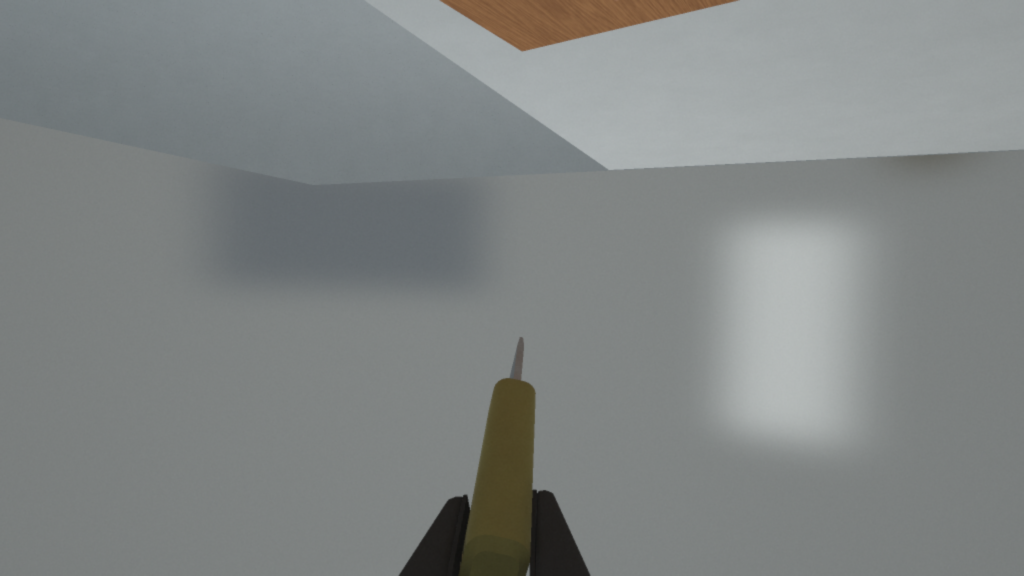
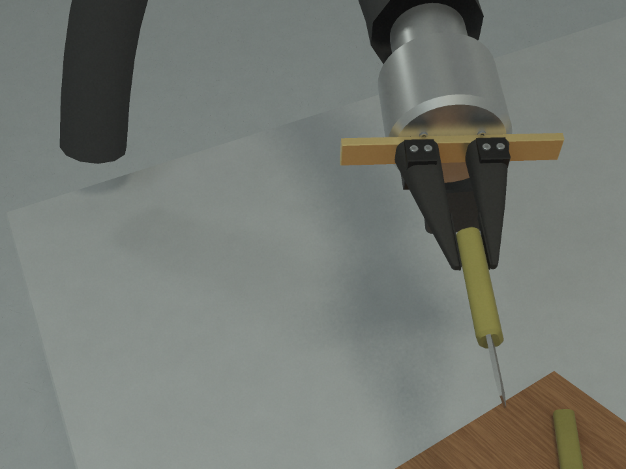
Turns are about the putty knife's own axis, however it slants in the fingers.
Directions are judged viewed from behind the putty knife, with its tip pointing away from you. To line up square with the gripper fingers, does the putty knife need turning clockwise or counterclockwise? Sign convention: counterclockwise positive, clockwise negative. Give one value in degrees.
19.8
